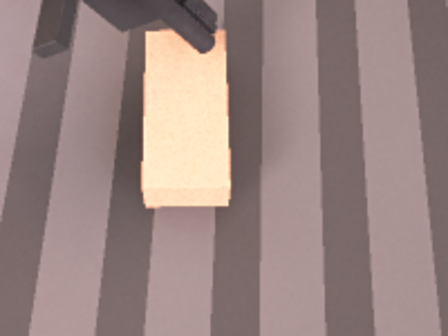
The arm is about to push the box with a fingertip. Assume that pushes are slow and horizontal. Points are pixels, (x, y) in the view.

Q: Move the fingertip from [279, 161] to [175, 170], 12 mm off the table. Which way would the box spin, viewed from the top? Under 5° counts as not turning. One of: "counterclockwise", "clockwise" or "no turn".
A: clockwise
